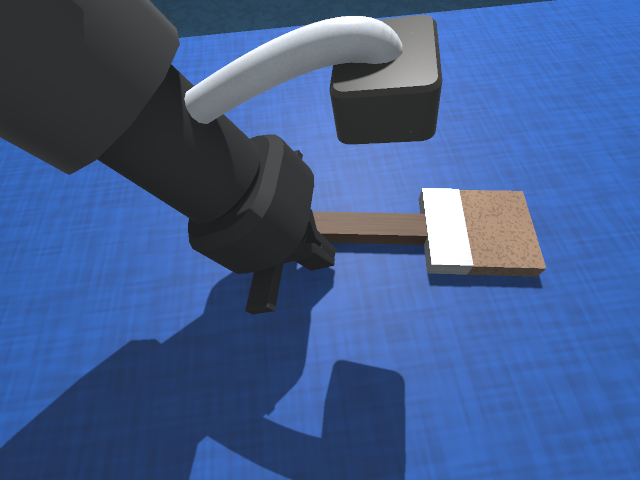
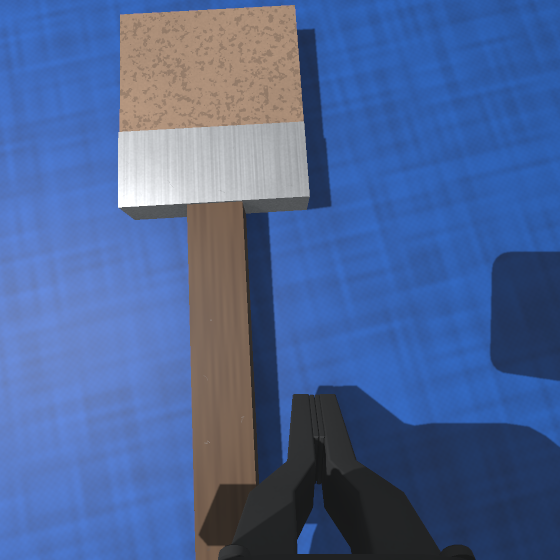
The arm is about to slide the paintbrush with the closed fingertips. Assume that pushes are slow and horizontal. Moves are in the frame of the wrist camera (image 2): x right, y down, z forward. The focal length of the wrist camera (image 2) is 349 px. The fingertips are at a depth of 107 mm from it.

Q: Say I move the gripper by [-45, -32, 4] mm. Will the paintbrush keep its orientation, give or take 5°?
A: No.

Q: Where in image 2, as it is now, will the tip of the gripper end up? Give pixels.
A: [169, 313]

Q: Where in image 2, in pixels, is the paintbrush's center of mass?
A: [217, 205]

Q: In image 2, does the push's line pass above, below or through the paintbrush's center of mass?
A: Below it

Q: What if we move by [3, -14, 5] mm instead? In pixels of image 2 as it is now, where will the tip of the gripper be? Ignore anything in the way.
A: [322, 367]
